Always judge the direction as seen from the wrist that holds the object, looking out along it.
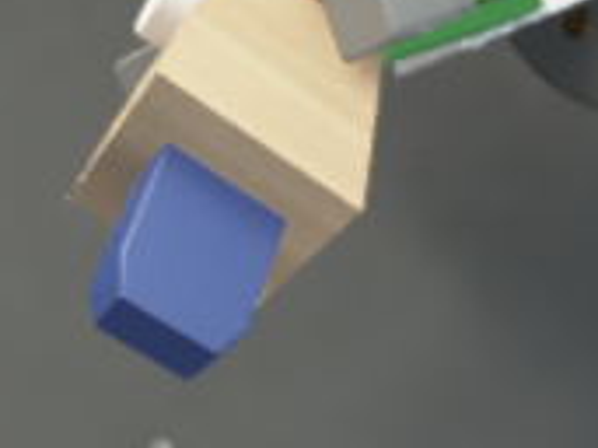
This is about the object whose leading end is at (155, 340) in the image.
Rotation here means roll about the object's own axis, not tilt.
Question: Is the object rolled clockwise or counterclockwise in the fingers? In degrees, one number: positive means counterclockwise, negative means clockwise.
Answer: -20
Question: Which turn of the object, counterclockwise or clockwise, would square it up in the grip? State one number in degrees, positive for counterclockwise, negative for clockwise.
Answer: 20
